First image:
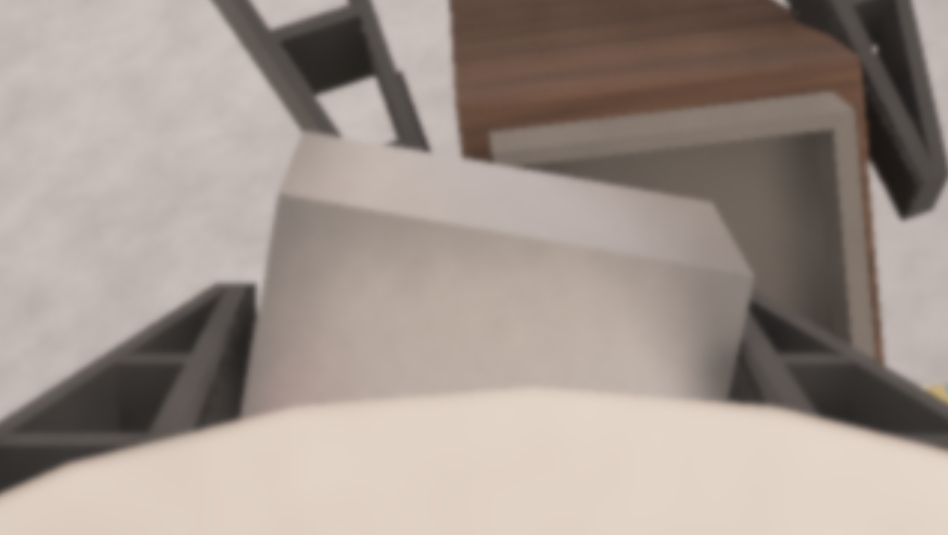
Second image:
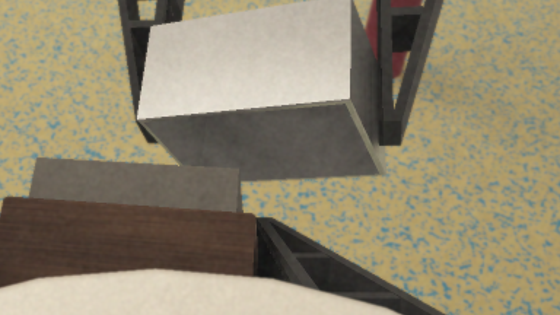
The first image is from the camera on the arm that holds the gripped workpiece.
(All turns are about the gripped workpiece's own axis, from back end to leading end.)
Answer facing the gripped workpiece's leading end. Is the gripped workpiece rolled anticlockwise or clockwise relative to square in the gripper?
Anticlockwise
